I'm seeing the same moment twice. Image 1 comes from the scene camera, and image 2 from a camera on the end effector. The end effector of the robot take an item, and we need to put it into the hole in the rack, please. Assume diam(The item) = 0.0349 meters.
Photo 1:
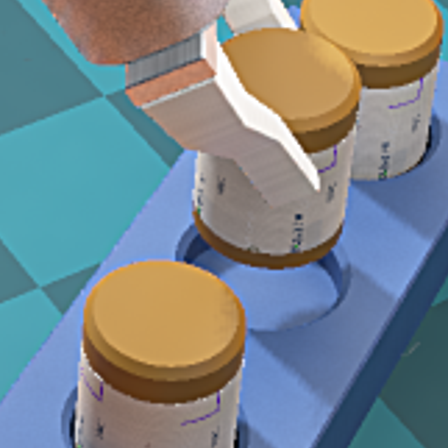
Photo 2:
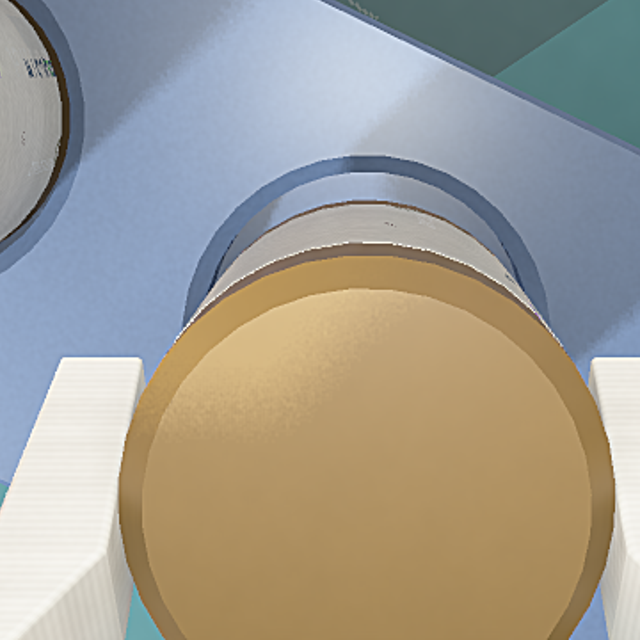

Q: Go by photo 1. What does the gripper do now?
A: It's lined up and straight, so push it straight in.
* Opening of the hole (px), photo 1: (263, 265)
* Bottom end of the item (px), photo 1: (267, 221)
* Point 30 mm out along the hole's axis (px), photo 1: (274, 170)
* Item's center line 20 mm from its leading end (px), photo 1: (274, 157)
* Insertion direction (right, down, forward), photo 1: [-0.03, 0.83, 0.55]
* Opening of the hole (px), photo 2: (366, 339)
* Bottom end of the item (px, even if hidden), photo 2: (366, 368)
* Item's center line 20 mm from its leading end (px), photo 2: (366, 417)
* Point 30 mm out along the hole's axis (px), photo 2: (366, 402)
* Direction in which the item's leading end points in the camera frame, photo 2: [0.00, -0.10, 1.00]
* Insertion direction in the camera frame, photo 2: [0.00, -0.09, 1.00]
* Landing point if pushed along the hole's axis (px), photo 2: (366, 341)
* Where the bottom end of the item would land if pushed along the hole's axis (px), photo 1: (261, 265)
